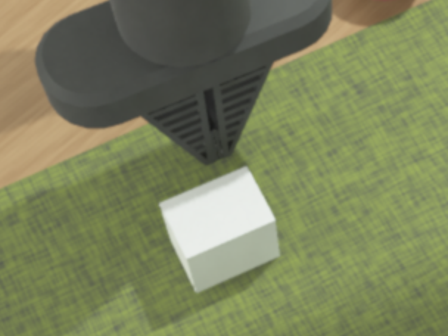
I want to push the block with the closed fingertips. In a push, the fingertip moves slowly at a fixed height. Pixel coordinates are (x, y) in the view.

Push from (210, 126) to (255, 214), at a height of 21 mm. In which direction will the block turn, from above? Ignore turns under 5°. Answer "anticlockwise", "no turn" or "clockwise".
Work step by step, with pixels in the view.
In the view, it goes mostly down.
The center of mass is at (221, 230).
The push's line passes right of the center of mass.
Pushing down, right of the center of mass, turns it clockwise.
Answer: clockwise
